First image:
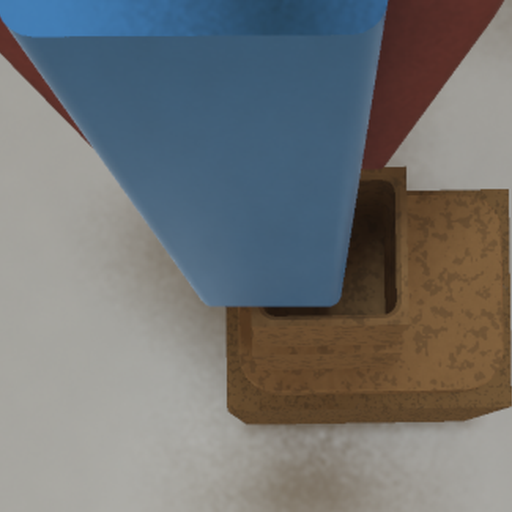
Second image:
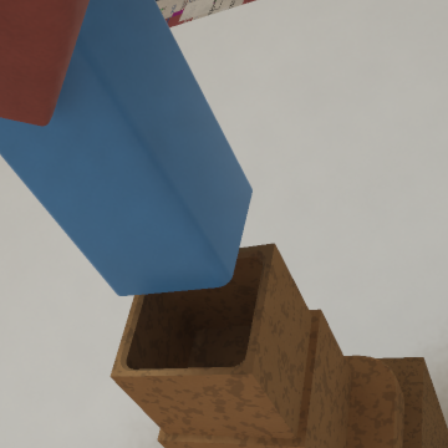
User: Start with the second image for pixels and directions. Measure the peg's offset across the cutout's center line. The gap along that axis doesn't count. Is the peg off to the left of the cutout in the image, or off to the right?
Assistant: It's off to the right.
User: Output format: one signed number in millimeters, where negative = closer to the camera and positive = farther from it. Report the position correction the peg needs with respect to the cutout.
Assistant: -10
